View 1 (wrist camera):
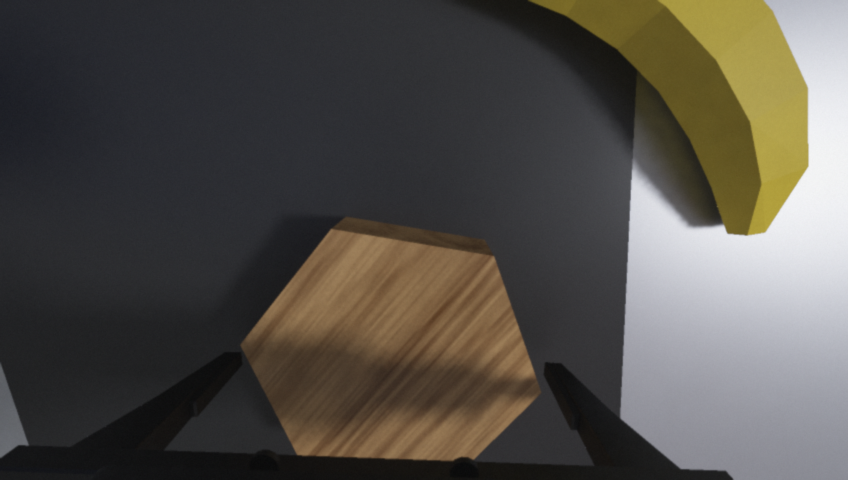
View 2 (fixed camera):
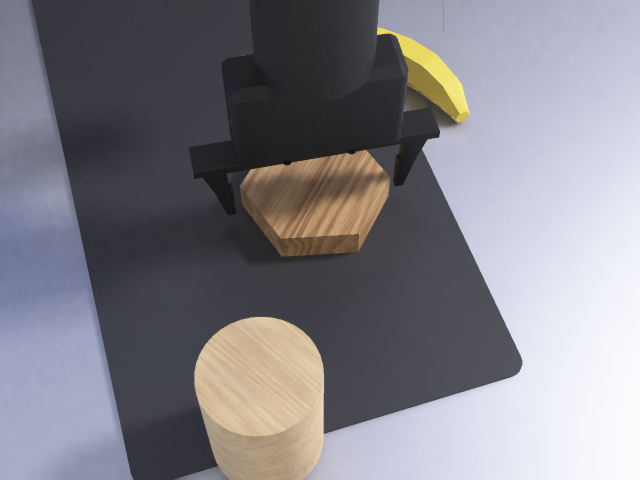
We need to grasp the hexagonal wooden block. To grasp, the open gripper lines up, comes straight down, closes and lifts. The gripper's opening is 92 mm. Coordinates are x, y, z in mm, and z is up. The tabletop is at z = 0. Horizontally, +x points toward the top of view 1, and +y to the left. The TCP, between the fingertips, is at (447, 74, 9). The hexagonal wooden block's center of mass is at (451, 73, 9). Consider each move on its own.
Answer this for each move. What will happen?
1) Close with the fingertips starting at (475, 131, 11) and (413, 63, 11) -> A finger hits the hexagonal wooden block on the way in.
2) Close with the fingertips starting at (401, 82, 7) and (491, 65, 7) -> It's held firmly, and lifts cleanly.
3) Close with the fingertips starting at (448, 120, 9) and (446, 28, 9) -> It's held firmly, and lifts cleanly.
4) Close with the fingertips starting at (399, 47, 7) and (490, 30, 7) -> It slips out as the fingers close.
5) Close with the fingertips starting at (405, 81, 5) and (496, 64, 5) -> It's held firmly, and lifts cleanly.
